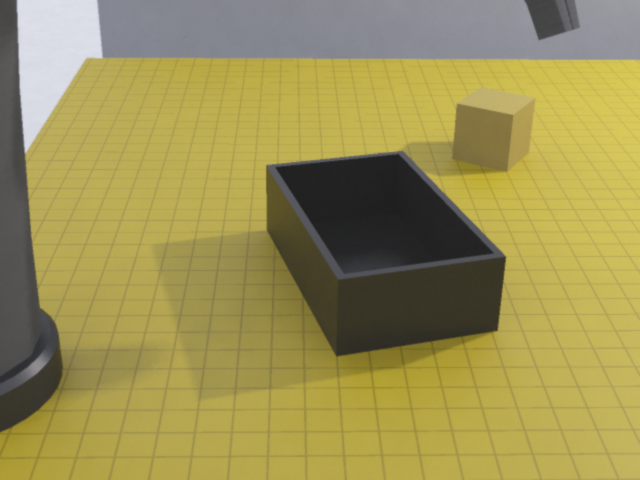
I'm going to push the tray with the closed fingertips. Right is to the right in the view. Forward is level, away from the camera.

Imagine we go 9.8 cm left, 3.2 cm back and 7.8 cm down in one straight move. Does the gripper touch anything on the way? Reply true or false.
false
